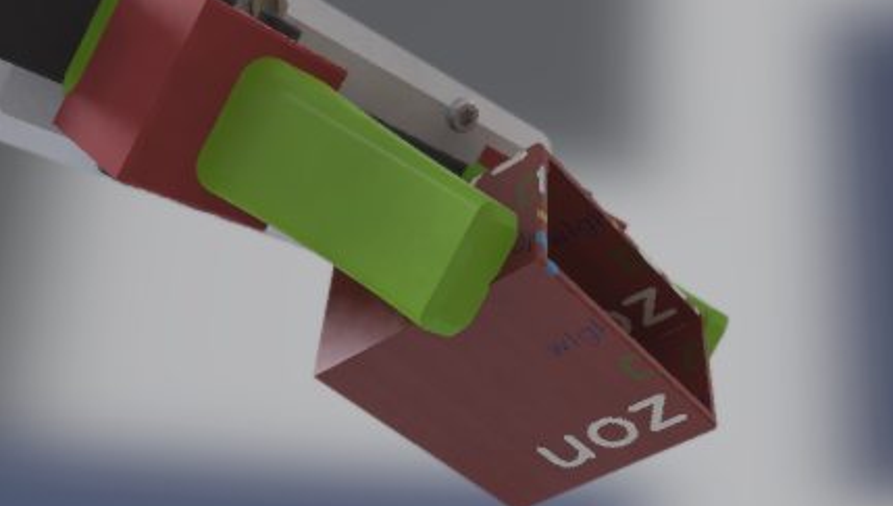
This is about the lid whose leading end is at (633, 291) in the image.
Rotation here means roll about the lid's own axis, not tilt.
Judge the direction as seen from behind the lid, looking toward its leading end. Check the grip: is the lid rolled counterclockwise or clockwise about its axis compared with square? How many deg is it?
Counterclockwise, 19.6 degrees
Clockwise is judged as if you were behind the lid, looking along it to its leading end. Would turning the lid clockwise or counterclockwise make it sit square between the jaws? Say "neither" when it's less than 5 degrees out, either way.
Clockwise
